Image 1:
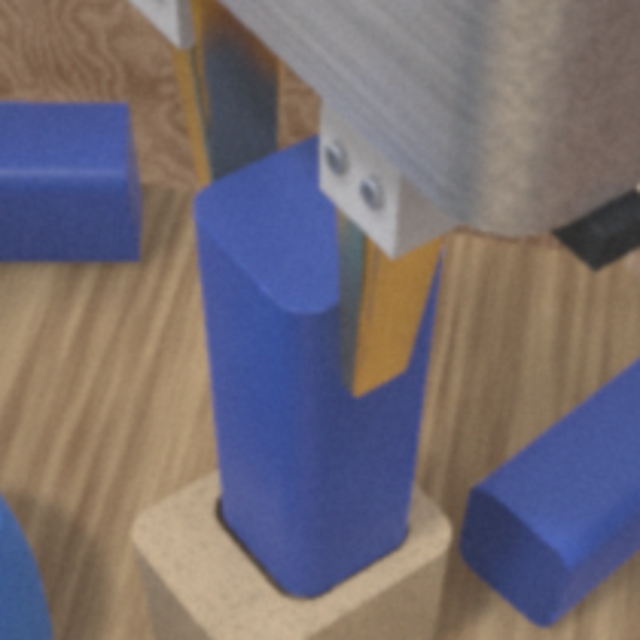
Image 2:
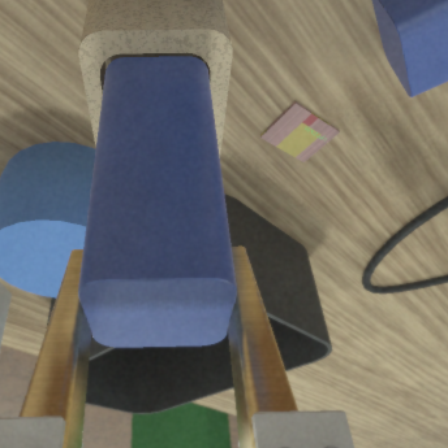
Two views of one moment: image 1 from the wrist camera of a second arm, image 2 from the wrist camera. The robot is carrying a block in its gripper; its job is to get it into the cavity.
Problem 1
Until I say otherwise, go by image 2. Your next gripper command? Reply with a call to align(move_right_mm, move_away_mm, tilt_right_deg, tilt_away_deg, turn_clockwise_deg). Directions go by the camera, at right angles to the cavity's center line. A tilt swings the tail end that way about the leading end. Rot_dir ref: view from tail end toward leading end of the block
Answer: align(-0.6, 0.4, 0, 0, 0)
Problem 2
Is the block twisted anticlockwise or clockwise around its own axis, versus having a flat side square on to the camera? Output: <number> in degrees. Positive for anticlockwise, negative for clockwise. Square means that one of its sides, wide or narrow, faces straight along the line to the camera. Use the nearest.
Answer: 1
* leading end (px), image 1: (315, 519)
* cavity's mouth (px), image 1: (312, 518)
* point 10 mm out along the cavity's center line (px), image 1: (312, 491)
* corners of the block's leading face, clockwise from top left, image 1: (211, 504), (330, 437), (419, 533), (299, 607)
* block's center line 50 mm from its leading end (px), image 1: (317, 363)
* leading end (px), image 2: (157, 102)
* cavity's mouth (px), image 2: (156, 103)
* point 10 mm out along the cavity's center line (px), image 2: (156, 121)
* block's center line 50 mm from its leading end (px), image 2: (158, 209)
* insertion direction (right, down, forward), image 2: [-0.02, -0.81, 0.59]
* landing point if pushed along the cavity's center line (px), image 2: (157, 102)
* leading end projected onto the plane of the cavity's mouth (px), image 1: (315, 519)
